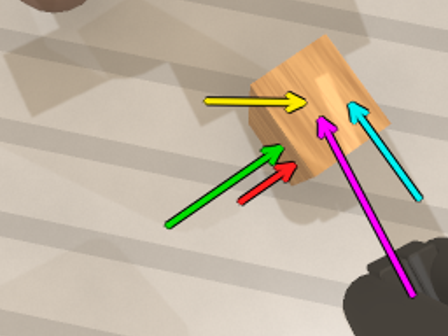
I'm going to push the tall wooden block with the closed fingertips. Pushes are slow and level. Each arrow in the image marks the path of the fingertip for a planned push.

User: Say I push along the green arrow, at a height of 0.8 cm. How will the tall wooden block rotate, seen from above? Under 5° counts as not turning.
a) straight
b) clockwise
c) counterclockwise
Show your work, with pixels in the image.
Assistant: The push goes from (168, 225) to (279, 148).
In the image, it goes mostly right.
The center of mass is at (305, 123). Projected to the push's height, it's at (297, 133).
The push's line passes through the center of mass.
Pushing right, through the center of mass, slides it with almost no turn.
Answer: a
